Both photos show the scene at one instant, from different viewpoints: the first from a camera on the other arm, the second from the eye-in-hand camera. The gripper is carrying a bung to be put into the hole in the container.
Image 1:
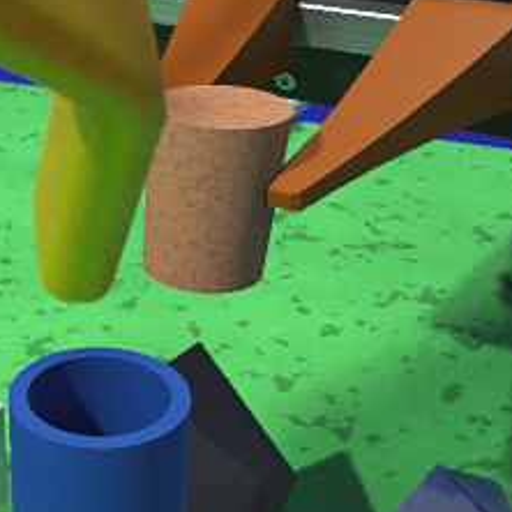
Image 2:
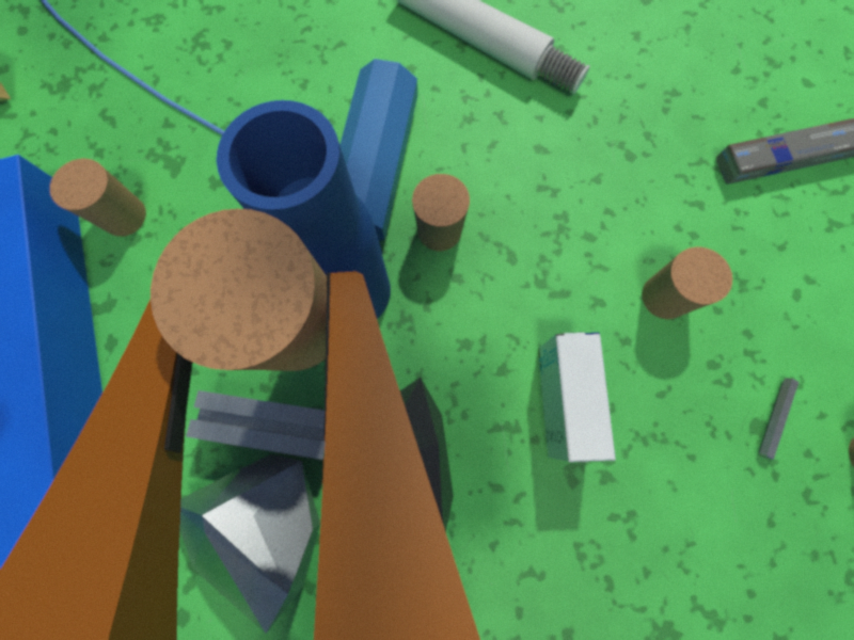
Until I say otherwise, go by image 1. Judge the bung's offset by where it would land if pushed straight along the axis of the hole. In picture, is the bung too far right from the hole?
Yes
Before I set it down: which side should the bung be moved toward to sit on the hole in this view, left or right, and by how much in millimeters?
Left, 17.9 millimeters
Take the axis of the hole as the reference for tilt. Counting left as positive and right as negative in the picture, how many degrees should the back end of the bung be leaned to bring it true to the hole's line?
3.0°
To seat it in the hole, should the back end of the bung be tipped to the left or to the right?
left
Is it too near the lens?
No
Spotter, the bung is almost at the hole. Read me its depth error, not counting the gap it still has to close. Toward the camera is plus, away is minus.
-41.5 mm
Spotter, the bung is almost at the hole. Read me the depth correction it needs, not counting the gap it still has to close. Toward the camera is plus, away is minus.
+41.5 mm
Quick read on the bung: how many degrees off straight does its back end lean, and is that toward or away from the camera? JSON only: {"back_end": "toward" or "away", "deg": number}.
{"back_end": "away", "deg": 3.7}
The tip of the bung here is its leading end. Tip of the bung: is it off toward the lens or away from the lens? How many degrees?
Toward the lens, 3.7°
